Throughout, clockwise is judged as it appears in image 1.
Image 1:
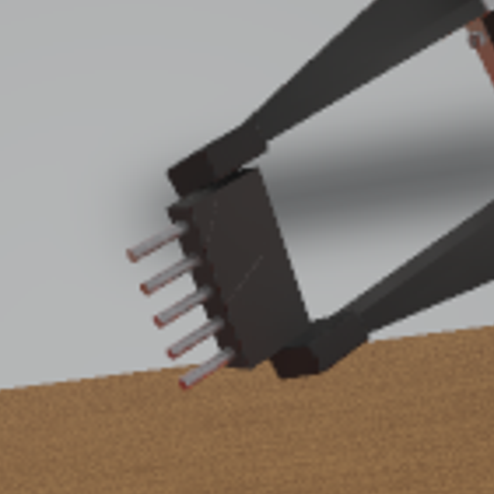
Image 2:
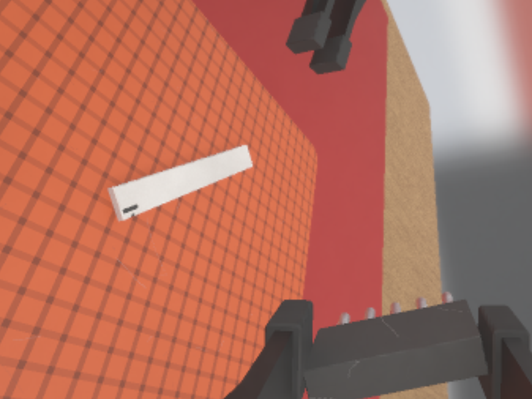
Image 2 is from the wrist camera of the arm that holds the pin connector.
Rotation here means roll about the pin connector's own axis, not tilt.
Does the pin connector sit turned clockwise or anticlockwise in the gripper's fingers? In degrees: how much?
clockwise, 13.7°
